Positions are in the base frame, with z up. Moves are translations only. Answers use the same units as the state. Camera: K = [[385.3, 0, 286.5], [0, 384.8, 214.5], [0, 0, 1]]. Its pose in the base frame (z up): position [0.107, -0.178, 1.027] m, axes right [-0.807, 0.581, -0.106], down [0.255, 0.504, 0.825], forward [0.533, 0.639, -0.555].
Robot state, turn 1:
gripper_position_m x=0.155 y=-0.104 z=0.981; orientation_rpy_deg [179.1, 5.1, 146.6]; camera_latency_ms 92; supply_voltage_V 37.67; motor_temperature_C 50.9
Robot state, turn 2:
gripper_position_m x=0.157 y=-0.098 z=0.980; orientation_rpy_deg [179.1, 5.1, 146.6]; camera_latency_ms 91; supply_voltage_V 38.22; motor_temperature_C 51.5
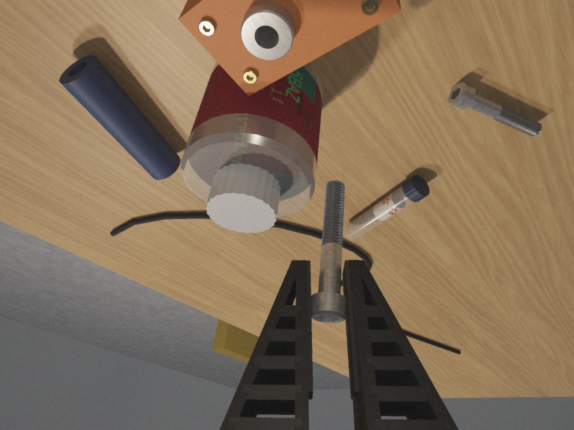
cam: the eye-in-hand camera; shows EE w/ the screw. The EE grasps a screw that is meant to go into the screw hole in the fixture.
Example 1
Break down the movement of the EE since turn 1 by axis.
x=0.002 y=0.006 z=-0.001
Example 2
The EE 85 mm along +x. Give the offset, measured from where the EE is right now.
x=0.085 y=0.000 z=0.000
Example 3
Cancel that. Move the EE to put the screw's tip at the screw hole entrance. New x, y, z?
x=0.153 y=-0.141 z=0.964
